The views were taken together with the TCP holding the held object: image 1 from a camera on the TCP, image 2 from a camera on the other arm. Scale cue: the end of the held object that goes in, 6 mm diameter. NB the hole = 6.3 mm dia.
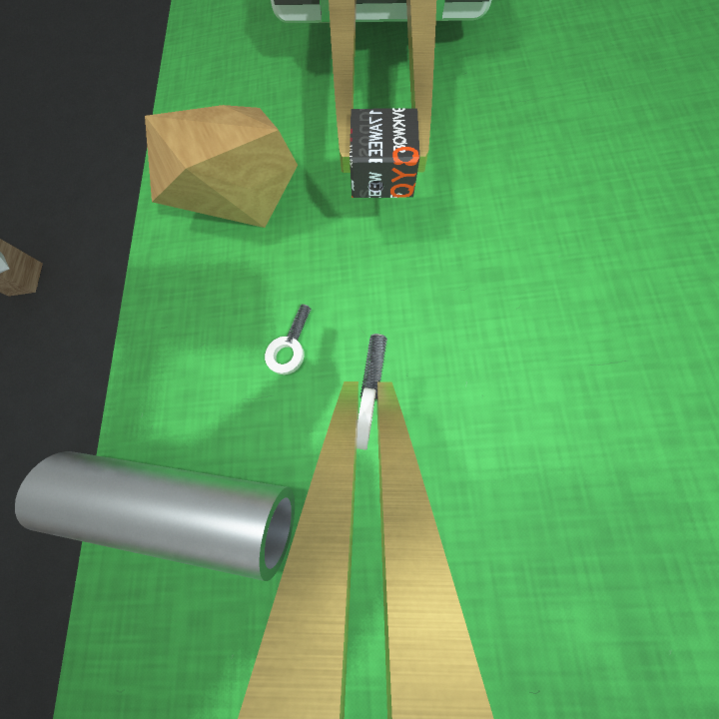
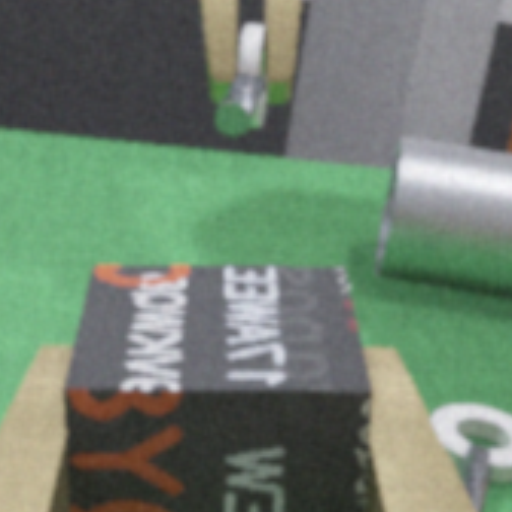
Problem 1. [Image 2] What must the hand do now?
Swing the held object's tail end 9 deg left, pivoting on its tip. Move the held object 7 mm away from the camera. Then push it straight in.

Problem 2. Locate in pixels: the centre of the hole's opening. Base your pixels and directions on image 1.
[375, 186]

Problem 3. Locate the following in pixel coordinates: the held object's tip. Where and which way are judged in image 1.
[378, 337]

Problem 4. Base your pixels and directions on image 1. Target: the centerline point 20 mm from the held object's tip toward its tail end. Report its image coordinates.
[369, 396]

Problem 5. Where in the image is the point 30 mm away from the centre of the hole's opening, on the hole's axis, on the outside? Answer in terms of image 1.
[376, 249]

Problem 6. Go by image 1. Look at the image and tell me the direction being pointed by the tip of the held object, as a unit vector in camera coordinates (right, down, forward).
[0.16, -0.94, 0.31]

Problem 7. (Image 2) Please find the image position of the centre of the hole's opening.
[244, 368]

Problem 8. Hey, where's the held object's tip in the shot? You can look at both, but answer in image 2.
[232, 118]

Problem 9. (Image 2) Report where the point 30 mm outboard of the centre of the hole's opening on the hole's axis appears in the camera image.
[240, 255]

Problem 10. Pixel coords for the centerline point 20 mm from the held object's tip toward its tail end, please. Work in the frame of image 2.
[248, 85]

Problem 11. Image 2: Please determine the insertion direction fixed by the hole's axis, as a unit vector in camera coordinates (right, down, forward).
[-0.02, 0.42, -0.91]

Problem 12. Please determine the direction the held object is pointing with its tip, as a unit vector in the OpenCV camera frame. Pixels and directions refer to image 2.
[-0.17, 0.41, -0.90]

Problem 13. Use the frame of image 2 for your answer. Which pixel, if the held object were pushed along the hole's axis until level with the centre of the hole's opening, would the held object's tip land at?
[238, 310]

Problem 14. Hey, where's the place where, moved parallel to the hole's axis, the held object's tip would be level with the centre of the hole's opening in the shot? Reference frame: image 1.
[378, 172]
